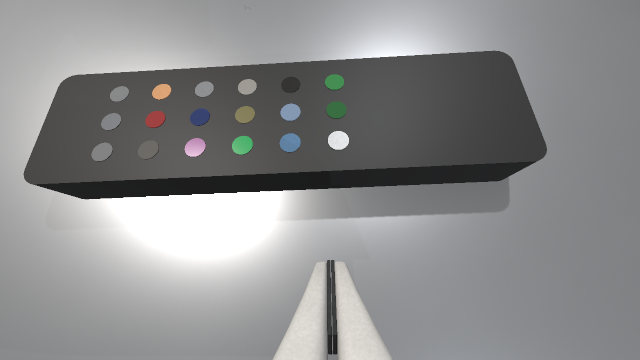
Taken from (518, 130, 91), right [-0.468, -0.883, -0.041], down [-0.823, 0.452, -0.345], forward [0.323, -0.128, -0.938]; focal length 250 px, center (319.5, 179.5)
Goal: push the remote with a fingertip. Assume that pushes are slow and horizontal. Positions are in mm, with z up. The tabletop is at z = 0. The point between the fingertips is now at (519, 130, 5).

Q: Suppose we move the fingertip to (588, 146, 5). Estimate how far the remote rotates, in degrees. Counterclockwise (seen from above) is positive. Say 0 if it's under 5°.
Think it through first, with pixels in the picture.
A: The push goes from (330, 268) to (214, 128).
In the picture, it goes mostly up.
The center of mass is at (283, 127). Projected to the push's height, it's at (285, 132).
The push's line passes left of the center of mass.
Pushing up, left of the center of mass, turns it clockwise.
Answer: -18
